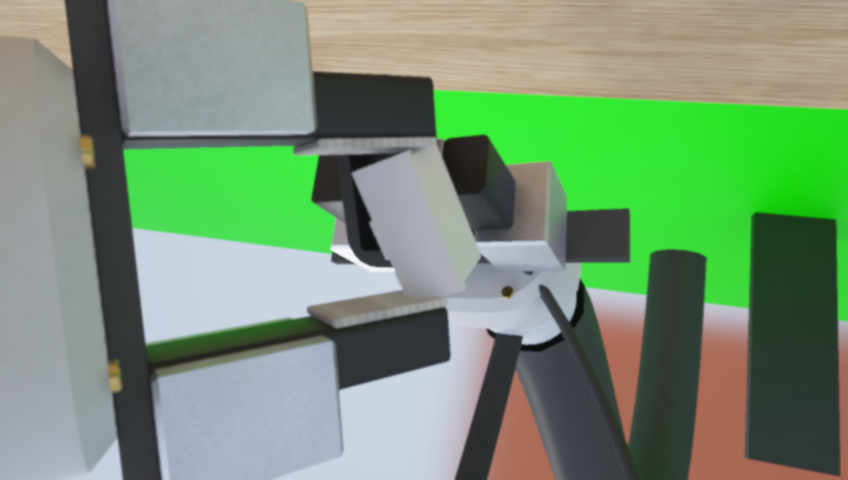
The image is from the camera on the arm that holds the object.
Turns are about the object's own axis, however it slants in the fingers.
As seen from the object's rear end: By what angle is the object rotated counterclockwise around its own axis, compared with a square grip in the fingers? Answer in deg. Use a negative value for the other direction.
15
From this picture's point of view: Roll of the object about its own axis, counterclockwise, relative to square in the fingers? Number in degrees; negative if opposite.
15
